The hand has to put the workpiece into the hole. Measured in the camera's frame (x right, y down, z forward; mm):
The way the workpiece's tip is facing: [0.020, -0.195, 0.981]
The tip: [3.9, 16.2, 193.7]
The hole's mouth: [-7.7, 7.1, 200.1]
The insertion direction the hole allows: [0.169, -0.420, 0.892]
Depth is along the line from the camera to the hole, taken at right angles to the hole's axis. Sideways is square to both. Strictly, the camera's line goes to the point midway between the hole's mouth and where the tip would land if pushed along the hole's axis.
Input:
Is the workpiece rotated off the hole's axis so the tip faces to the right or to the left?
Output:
Left

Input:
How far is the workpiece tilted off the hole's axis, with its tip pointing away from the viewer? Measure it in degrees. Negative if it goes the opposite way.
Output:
16

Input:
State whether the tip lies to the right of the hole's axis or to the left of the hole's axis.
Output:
Right

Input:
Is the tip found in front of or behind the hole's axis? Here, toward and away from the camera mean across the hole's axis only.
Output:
Behind
